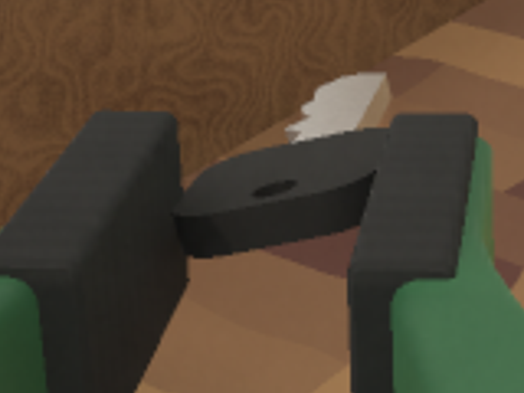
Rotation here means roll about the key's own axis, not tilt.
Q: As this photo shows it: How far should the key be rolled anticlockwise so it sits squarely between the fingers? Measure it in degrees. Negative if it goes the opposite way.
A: -12.4

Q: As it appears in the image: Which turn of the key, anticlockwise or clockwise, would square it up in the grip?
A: Clockwise
